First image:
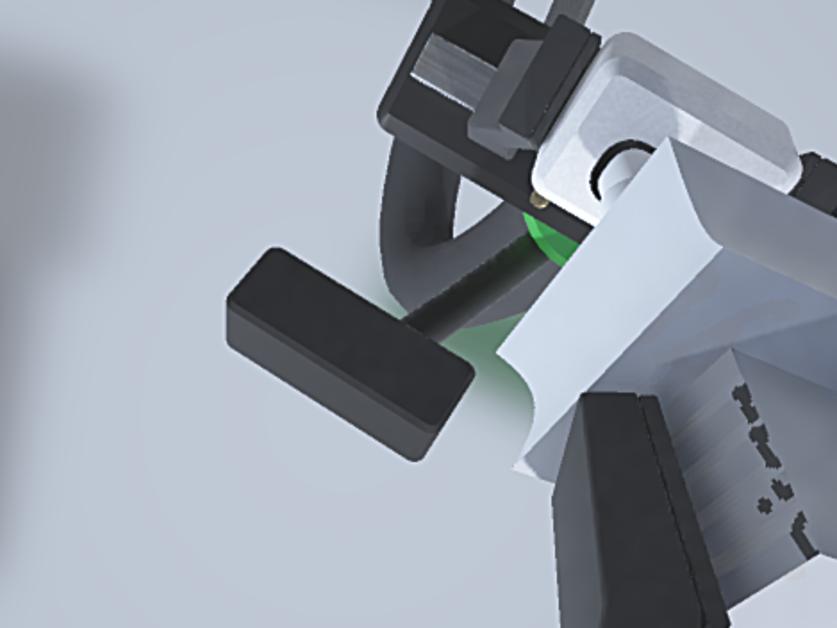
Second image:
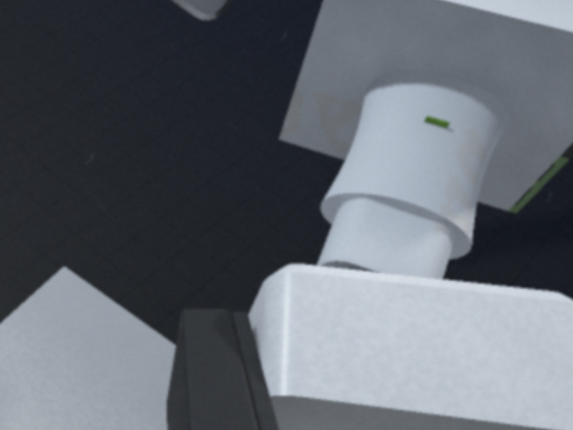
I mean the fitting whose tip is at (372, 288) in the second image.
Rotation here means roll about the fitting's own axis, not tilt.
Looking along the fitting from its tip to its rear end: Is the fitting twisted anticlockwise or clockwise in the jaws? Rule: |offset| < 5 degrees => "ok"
anticlockwise
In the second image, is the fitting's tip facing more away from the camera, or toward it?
toward
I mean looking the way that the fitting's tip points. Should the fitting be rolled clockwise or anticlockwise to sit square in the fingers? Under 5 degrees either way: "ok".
anticlockwise
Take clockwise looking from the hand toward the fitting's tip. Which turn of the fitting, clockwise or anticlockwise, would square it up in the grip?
anticlockwise
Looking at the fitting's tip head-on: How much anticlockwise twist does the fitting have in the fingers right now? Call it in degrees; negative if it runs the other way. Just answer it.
25
